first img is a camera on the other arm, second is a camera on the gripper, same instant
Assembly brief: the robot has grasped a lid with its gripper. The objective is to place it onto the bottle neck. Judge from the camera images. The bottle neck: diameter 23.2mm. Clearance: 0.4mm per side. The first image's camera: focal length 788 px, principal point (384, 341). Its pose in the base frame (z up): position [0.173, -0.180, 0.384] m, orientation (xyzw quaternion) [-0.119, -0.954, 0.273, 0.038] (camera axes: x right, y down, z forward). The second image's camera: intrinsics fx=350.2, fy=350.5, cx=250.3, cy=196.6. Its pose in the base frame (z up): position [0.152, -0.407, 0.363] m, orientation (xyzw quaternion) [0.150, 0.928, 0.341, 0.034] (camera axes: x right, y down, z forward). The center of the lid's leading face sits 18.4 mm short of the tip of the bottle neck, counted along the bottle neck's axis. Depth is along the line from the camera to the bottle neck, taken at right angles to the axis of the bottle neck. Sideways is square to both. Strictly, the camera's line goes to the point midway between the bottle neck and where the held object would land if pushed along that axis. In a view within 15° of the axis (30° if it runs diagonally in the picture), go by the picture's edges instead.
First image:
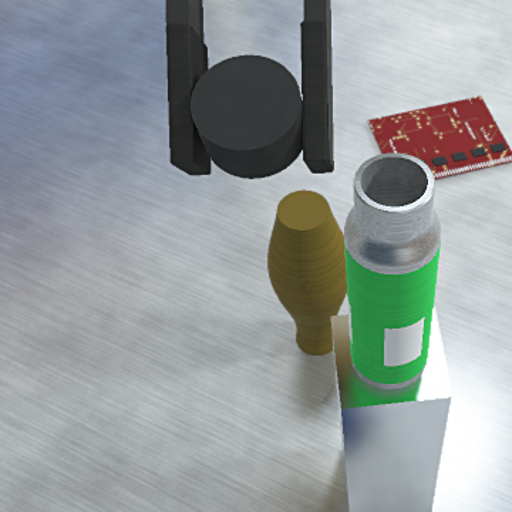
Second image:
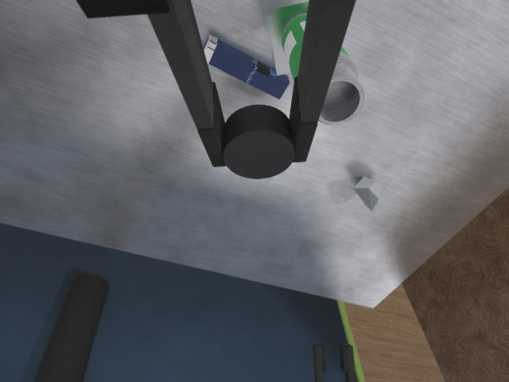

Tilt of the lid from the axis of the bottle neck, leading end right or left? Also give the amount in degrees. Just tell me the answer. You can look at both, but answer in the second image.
6° right

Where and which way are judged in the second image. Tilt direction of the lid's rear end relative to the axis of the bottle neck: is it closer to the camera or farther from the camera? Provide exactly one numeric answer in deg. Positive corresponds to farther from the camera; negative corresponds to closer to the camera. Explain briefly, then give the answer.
Leading end at (257, 130)
10 mm back along its center line: (258, 148)
If it were straight, that would be at (258, 143)
The difference has a component of 5.2 px farther from the camera
At about 2.26 px/mm, that's 5.2 / 2.26 = 2.3 mm
Its rear end leans asin(2.3 / 10) = 13° that way, so its leading end points closer to the camera
Answer: 13

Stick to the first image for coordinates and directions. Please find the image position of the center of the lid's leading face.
(255, 133)

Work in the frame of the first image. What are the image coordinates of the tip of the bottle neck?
(394, 181)

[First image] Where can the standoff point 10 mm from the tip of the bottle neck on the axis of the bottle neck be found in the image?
(394, 155)

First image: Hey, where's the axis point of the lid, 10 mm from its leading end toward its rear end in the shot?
(248, 111)

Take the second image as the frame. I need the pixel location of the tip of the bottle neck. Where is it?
(338, 102)

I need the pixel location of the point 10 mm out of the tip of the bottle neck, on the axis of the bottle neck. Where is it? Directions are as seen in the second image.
(343, 112)

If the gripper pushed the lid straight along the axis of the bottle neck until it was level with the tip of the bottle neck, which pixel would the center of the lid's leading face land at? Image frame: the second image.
(255, 109)

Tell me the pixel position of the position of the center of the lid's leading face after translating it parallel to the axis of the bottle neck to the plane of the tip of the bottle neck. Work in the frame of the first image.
(264, 182)

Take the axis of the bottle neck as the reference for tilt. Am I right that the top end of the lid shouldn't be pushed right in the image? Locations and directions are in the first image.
No

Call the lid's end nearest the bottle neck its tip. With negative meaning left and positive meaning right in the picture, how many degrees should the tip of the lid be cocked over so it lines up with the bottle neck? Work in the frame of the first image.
-3°

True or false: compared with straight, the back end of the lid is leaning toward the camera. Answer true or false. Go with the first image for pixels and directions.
true

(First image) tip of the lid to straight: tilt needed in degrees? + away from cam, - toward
-14°
